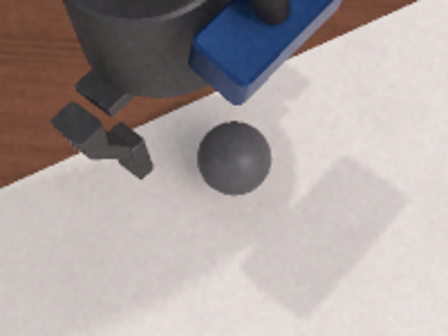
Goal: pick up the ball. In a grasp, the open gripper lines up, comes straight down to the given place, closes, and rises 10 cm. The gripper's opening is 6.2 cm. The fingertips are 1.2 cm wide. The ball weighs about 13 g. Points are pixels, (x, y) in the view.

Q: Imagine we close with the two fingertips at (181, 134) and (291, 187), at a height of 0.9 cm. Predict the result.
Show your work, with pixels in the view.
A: Way in: clear.
The fingers overlap it by 2.5 cm from their tips.
Width at the pads: 3.4 cm
Once gripped, the pads press on it head-on.
Weight: about 13 g
Center of mass: (234, 158), 0.2 cm horizontally from the middle of where it's gripped
The pads can hold that.
Answer: It's held firmly, and lifts cleanly.
